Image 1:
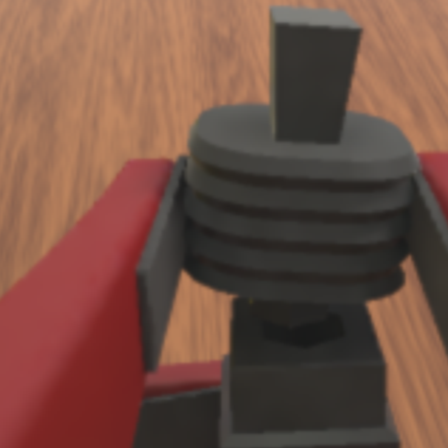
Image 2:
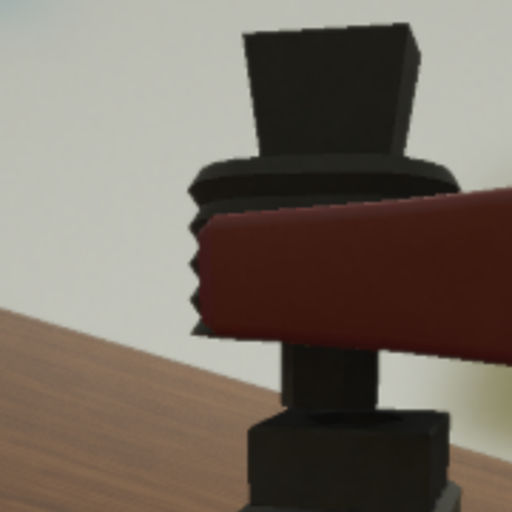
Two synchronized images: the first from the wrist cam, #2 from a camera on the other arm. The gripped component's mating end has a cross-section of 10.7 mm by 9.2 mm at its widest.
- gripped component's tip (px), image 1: [286, 309]
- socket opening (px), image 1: [302, 326]
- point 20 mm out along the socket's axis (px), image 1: [299, 165]
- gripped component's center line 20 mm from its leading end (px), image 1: [300, 149]
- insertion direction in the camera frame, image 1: [0.03, 0.95, 0.32]
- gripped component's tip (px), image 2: [328, 408]
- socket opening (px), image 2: [355, 417]
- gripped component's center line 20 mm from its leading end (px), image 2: [331, 207]
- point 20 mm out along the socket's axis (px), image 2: [356, 218]
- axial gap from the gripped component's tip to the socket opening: 1 mm
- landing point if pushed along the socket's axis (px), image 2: [328, 419]
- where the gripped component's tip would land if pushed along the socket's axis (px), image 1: [287, 317]
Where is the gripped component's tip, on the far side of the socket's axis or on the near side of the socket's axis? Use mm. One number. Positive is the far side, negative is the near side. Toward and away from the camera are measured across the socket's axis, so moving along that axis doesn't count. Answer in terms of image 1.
2
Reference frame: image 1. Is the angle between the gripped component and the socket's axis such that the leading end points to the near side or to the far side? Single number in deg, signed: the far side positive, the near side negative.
-0.8
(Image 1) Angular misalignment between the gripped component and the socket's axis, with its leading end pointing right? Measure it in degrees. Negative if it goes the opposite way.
-5.8
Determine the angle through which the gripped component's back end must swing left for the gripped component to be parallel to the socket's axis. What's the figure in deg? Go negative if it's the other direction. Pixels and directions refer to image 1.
5.8
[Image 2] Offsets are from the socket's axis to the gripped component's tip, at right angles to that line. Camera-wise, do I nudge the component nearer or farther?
farther
